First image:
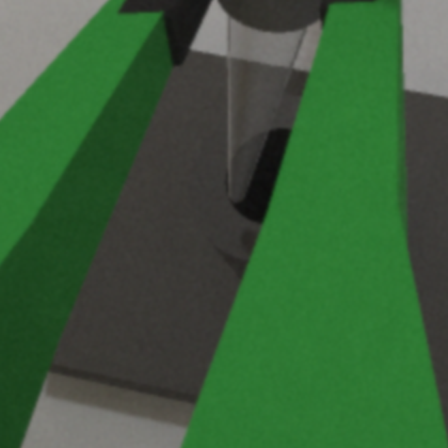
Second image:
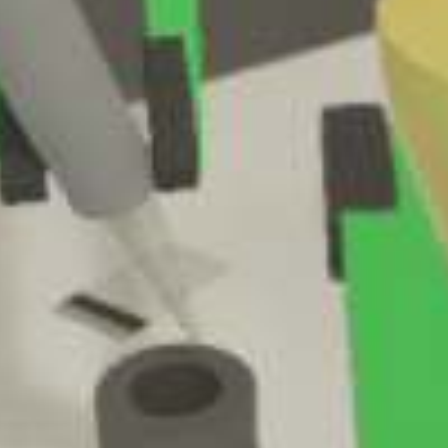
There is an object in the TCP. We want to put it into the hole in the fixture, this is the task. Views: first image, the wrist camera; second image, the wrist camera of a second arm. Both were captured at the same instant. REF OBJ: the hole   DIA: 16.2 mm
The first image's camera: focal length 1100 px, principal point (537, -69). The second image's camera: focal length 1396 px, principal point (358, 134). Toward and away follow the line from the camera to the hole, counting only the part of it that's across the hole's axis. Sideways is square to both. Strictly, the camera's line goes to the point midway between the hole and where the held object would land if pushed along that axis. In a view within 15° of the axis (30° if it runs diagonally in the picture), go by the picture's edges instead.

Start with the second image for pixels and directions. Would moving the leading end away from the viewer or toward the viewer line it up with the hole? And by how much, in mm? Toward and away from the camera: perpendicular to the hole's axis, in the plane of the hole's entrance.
toward, 5.8 mm
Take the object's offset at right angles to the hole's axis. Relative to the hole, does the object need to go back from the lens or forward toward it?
Forward toward the lens, 5.8 mm.
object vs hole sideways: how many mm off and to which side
4.1 mm, right
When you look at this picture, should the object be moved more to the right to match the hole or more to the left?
left
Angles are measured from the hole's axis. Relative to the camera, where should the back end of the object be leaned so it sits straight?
Away from the camera
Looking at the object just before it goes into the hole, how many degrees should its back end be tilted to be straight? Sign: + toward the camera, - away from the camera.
-20°
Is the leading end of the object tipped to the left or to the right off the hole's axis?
right
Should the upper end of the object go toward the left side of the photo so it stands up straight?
No
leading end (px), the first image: (236, 196)
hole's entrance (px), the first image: (276, 175)
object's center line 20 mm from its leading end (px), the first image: (252, 108)
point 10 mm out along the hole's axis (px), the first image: (263, 151)
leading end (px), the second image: (196, 336)
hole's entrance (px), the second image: (175, 388)
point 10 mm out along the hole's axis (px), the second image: (172, 340)
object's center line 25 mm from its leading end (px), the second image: (149, 250)
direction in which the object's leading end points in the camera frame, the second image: [0.22, 0.66, 0.72]
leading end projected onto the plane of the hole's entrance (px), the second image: (198, 367)
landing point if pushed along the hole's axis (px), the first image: (245, 210)
